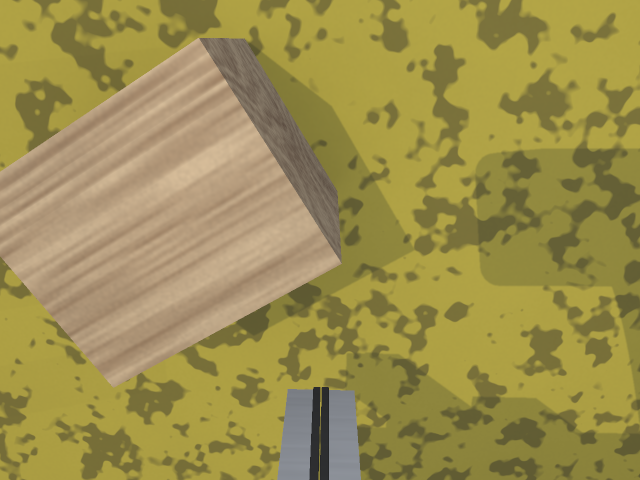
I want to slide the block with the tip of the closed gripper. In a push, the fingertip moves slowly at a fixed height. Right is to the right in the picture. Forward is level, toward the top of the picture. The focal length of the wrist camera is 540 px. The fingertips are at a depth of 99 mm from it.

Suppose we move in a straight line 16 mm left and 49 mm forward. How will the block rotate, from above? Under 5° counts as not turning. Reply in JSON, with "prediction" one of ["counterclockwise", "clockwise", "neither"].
{"prediction": "counterclockwise"}

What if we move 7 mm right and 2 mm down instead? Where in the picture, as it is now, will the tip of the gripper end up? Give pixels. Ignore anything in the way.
[356, 401]

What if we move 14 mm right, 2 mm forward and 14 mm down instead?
[387, 355]

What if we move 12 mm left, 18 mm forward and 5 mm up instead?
[248, 337]

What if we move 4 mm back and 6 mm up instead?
[320, 453]
